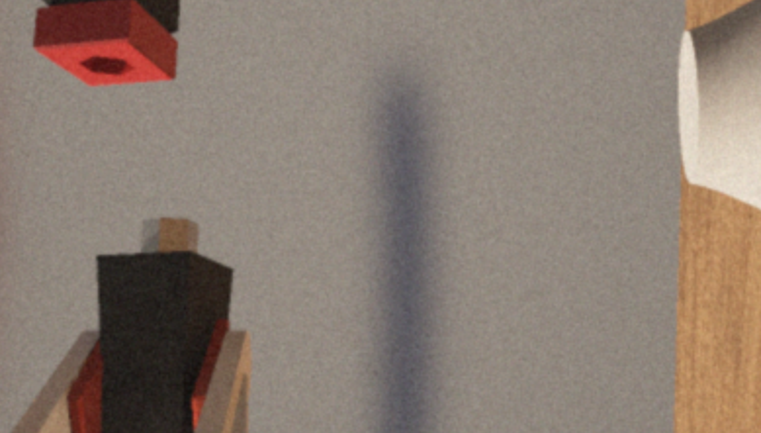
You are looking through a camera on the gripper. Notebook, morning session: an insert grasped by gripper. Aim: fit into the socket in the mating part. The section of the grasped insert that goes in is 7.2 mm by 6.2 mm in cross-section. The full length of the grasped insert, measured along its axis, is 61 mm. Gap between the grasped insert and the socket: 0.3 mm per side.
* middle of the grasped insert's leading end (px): (170, 222)
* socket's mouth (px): (107, 65)
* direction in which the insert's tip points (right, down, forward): [-0.02, -0.96, 0.26]
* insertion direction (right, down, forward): [0.00, -0.97, 0.26]
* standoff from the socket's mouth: 23.3 mm
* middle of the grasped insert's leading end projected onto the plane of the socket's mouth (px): (180, 53)
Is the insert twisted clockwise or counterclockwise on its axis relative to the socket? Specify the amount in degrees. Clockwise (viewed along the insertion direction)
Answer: clockwise, 3°
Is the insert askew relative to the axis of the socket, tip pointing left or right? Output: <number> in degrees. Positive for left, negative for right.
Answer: 1
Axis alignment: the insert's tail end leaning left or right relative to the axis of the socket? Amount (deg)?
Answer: right, 1°
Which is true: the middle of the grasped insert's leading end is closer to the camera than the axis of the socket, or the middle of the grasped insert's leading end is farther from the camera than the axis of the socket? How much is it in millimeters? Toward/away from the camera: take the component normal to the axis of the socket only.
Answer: closer, 7.4 mm
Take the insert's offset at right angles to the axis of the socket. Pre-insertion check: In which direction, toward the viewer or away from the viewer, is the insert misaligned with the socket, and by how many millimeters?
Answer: Toward the viewer, 7.4 mm
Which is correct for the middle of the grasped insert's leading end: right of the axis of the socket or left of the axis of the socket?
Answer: right
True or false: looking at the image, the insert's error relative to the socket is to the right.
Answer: True
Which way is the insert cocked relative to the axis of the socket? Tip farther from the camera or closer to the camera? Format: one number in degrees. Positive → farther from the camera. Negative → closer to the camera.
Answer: 1
